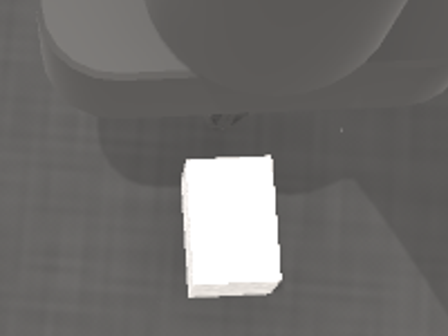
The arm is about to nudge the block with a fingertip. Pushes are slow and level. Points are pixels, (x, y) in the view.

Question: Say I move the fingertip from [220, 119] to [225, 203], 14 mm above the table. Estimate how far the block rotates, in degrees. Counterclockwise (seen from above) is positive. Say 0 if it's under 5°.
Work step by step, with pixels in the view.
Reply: In the view, it goes mostly down.
The center of mass is at [229, 228].
The push's line passes through the center of mass.
Pushing down, through the center of mass, slides it with almost no turn.
Answer: 0
